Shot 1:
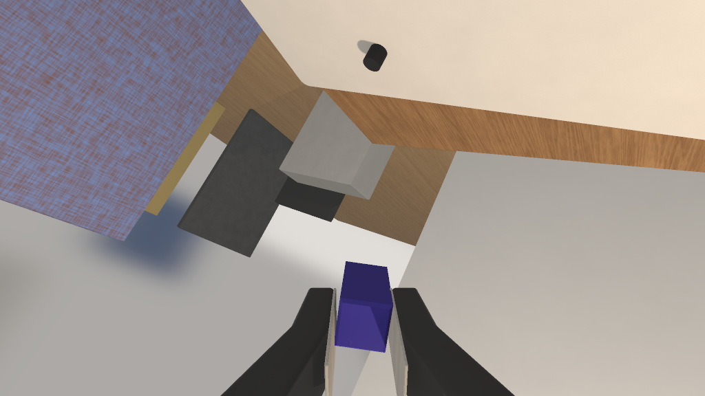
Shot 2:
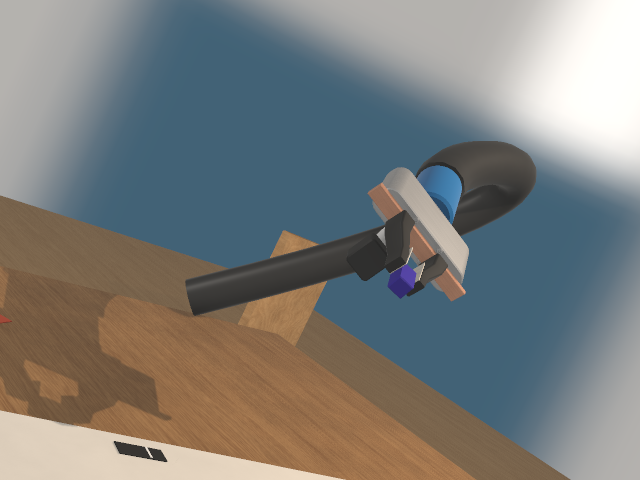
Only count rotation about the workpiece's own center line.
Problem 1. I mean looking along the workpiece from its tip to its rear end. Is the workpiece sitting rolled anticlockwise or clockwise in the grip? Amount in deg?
anticlockwise, 8°
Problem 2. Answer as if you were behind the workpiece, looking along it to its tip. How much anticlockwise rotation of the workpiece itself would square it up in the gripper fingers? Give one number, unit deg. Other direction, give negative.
8
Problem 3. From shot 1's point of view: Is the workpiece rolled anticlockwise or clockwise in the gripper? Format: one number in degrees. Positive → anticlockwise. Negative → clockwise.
-8
